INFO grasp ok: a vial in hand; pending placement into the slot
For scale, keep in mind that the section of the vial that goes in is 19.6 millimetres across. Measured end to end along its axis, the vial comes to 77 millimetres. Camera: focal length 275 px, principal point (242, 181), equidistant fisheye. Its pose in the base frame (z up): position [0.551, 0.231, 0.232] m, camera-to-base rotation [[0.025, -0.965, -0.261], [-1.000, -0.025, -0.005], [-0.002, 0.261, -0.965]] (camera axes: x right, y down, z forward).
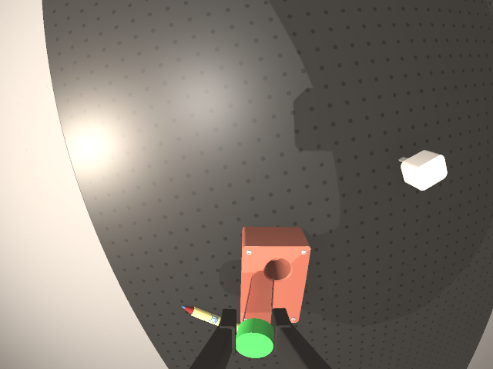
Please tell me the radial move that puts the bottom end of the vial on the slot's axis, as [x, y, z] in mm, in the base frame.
[7.8, -13.0, 0.0]

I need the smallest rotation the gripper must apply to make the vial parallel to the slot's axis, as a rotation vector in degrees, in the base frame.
[8, -3, 0]

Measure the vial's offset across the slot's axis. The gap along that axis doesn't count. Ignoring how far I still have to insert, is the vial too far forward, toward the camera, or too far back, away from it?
It's too far back.

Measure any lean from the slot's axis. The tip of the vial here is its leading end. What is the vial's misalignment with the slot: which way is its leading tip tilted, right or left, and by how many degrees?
Right, 7 degrees

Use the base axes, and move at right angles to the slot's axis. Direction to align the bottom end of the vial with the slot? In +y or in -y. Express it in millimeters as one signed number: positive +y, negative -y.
-13

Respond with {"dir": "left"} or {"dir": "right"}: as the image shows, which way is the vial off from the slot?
{"dir": "left"}

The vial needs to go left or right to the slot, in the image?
Right

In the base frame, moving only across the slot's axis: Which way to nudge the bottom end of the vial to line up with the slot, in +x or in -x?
+x

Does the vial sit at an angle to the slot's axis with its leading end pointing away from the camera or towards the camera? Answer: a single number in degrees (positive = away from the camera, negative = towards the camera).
4

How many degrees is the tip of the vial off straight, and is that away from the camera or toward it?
4°, away from the camera
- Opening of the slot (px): (278, 270)
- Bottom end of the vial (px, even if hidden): (262, 280)
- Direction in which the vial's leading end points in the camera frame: [0.13, -0.21, 0.97]
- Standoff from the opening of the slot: 4 mm
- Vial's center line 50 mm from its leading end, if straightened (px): (267, 321)
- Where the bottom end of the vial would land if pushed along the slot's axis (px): (262, 277)
